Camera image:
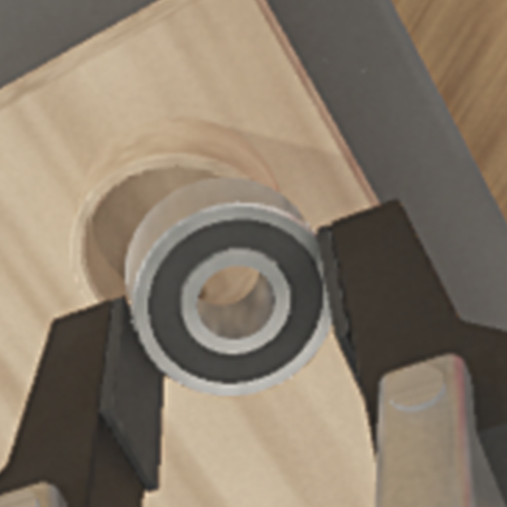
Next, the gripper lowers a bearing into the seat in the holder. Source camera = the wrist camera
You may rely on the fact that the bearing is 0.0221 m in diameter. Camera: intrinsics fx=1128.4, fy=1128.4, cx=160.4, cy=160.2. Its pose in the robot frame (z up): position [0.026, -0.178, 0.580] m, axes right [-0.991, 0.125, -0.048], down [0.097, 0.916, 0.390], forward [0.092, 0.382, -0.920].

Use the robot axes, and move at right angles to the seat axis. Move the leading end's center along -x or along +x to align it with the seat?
+x
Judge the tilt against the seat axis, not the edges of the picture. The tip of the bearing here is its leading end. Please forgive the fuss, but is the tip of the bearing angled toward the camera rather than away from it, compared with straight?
No
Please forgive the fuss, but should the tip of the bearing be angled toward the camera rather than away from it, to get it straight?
Yes
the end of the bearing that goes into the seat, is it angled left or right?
left
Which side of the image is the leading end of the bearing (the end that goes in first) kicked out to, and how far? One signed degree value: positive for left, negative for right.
9°
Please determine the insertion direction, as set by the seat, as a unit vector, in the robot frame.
[0.00, 0.00, -1.00]
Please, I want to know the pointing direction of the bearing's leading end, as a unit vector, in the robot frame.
[0.17, 0.10, -0.98]
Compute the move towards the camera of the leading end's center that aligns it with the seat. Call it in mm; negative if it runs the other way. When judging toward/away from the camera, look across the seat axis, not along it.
-2
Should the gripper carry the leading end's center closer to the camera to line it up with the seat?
No
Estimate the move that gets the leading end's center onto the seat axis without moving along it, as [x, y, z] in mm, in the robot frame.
[5.6, 1.6, 0.0]
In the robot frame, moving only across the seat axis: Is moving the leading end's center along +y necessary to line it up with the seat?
Yes
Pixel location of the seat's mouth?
(177, 255)
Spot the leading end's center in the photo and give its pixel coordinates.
(222, 270)
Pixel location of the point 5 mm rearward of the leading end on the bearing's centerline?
(229, 287)
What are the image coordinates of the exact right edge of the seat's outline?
(271, 258)
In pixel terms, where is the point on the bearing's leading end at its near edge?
(224, 177)
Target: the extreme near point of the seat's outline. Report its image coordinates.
(179, 169)
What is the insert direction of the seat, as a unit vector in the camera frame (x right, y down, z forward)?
[0.05, -0.39, 0.92]
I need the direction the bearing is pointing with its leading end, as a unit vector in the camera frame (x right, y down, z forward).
[-0.11, -0.27, 0.96]
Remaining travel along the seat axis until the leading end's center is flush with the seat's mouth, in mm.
8 mm
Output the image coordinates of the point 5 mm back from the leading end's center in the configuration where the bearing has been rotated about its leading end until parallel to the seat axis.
(222, 292)
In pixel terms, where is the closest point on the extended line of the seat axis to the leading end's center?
(175, 287)
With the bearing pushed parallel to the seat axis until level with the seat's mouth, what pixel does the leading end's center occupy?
(222, 238)
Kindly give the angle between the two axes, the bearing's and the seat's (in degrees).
11
